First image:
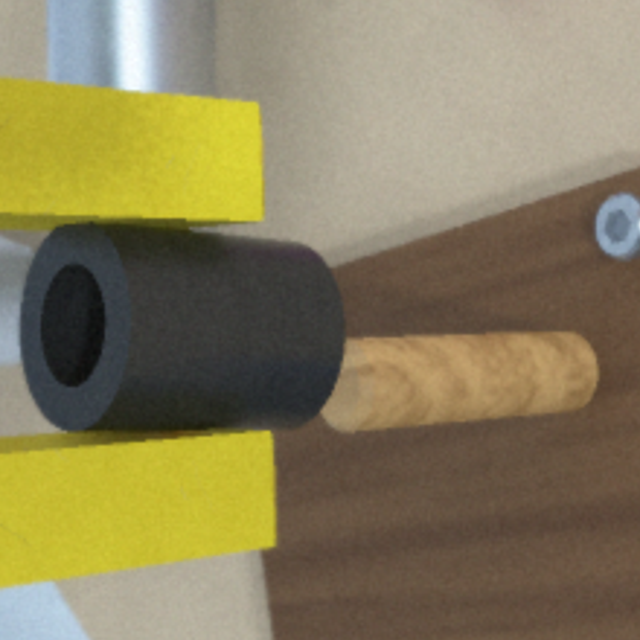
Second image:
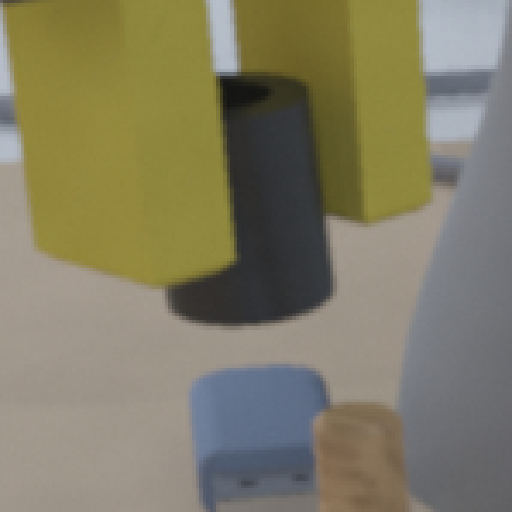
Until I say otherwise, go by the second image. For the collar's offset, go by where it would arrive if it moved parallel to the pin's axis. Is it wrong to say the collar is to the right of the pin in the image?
Yes
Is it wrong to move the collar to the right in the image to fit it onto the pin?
No
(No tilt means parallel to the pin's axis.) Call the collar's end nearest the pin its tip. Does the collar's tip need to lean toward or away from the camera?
It needs to lean toward the camera.
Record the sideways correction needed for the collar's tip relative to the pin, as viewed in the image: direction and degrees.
Left, 3°
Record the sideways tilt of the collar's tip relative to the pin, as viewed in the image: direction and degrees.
Right, 3°
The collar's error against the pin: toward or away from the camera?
Away
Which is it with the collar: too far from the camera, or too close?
Too far from the camera, 2.6 mm.
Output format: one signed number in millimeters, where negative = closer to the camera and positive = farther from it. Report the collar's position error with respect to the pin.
2.6
